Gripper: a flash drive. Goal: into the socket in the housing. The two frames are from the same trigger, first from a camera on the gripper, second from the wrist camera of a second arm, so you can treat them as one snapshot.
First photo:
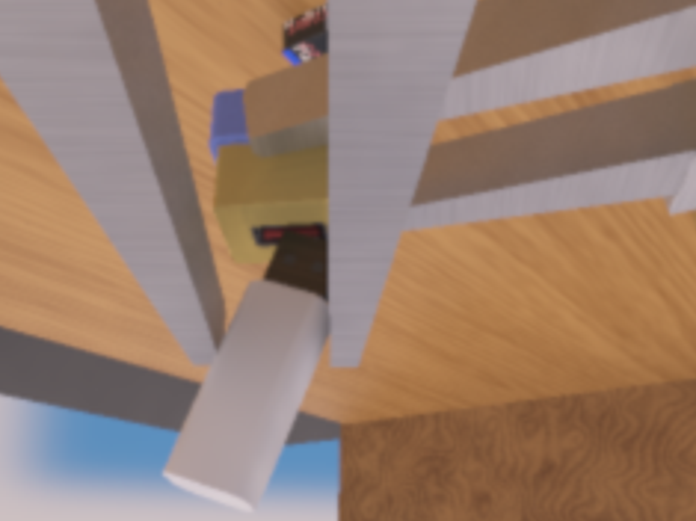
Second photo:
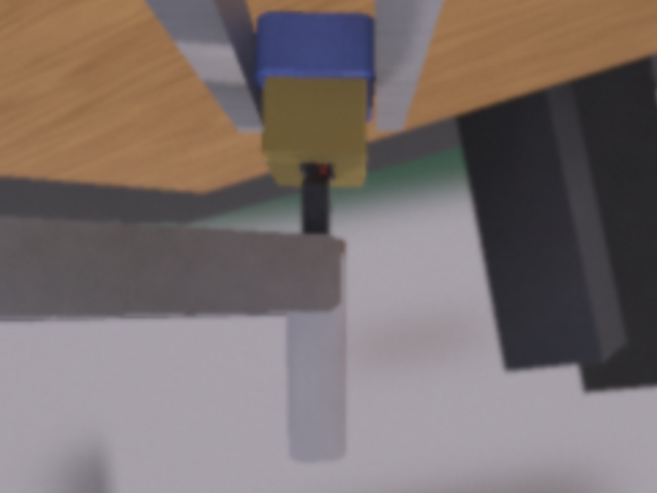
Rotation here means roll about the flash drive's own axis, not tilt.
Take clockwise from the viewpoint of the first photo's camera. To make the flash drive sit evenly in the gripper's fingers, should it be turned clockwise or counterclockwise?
Clockwise
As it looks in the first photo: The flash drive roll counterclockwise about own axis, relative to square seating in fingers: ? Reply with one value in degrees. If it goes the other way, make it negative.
7
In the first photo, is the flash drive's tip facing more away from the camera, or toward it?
Away
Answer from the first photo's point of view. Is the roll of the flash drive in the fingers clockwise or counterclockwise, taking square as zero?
Counterclockwise
